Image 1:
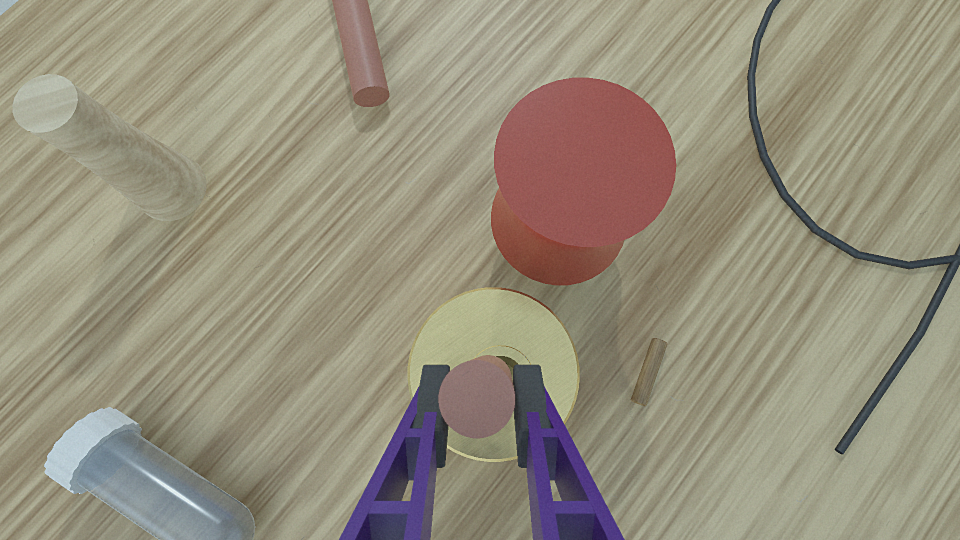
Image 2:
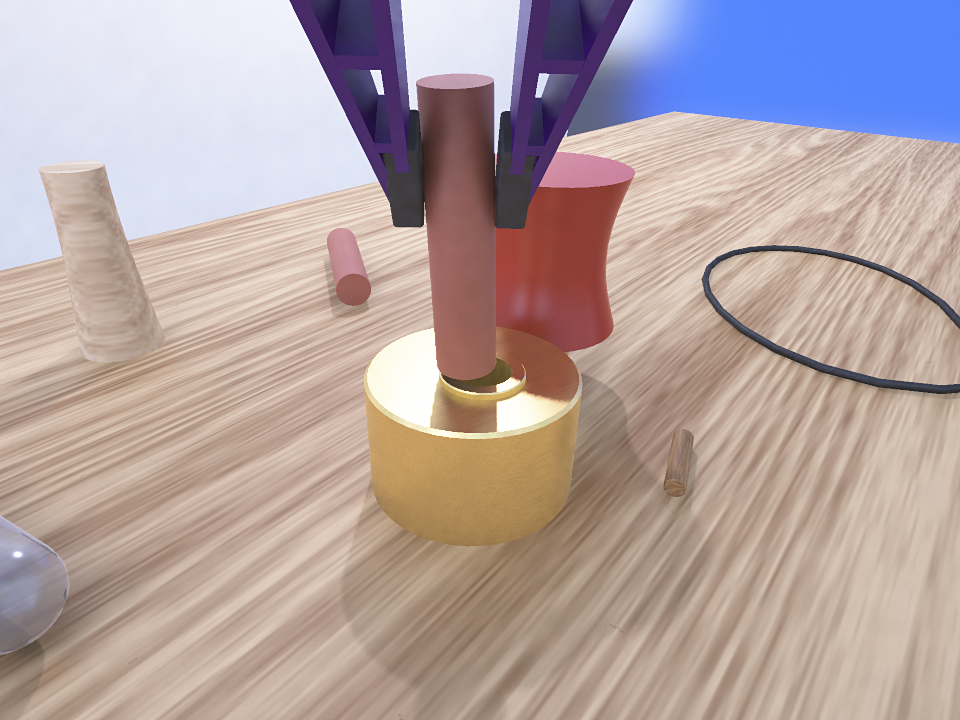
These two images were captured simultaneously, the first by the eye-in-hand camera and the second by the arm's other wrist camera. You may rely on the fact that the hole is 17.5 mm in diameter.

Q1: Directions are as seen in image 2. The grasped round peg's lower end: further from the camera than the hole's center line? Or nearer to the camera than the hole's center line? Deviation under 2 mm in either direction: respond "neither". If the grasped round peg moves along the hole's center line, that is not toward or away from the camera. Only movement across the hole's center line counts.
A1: neither
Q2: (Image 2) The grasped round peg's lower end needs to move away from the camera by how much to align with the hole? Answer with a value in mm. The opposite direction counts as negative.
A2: 0
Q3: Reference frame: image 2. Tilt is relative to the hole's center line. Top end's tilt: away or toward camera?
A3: toward
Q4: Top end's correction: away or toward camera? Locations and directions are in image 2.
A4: away
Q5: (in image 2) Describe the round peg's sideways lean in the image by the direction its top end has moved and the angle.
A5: Left, 2.4°
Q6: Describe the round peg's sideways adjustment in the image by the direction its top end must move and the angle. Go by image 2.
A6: Right, 2.4°
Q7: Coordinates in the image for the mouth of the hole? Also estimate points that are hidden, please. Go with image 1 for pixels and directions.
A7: [500, 379]
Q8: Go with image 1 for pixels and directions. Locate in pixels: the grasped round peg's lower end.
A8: [487, 379]
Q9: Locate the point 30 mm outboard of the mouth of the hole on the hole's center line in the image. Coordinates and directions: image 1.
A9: [503, 376]
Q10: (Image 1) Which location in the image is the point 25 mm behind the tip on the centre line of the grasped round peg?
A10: [485, 383]
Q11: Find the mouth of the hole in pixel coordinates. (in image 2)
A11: [482, 370]
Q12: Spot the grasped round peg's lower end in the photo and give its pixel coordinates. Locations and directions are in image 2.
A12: [466, 362]
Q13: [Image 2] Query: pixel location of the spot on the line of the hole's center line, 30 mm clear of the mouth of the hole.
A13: [485, 273]
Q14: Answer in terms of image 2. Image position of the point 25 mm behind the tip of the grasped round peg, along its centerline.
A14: [463, 285]
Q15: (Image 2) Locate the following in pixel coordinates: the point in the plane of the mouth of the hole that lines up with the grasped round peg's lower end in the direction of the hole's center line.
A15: [466, 370]
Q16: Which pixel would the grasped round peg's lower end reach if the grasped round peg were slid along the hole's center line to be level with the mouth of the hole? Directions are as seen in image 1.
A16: [487, 379]
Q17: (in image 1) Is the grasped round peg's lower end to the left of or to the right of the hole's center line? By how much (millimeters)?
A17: 5 mm left
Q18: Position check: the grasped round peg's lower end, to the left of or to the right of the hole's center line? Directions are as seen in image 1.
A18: Left
